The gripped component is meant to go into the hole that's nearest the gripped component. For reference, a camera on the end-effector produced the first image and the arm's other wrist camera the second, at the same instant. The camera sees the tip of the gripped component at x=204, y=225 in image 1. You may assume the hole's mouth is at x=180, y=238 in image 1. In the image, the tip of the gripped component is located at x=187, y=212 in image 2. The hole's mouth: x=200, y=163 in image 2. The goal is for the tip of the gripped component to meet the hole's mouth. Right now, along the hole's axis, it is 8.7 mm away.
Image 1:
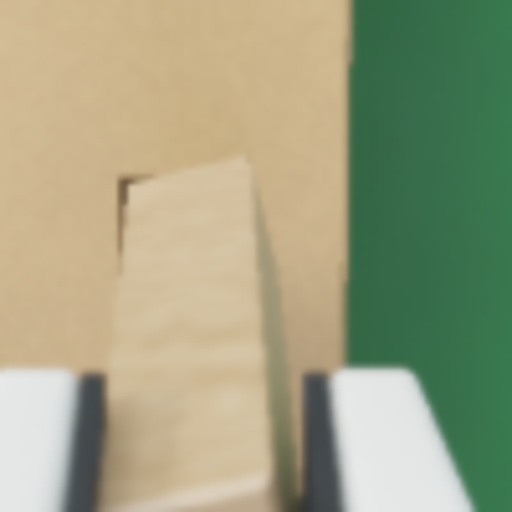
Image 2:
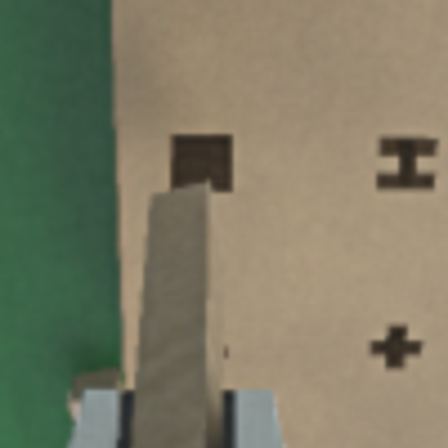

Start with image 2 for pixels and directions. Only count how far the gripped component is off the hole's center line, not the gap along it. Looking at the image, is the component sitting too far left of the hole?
Yes
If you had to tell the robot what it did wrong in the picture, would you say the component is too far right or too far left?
I'd say it's too far left.
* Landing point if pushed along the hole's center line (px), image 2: x=188, y=185
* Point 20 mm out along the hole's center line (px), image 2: x=198, y=228
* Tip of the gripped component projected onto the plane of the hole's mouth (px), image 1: x=204, y=192
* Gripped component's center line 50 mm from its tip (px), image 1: x=204, y=476
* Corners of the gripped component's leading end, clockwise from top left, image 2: x=154, y=195, x=206, y=183, x=219, y=229, x=168, y=240
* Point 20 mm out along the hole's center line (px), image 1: x=178, y=325
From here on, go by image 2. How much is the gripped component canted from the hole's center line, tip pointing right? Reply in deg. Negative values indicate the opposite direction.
0
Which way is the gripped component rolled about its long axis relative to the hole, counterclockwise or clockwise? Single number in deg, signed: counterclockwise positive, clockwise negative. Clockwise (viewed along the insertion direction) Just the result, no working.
+14
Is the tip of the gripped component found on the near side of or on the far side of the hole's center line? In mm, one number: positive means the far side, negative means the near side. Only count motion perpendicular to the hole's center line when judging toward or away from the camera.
+3.6
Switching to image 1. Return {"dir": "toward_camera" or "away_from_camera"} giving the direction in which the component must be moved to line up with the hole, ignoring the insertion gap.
{"dir": "away_from_camera"}
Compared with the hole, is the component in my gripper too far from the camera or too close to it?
It's too close to the camera.
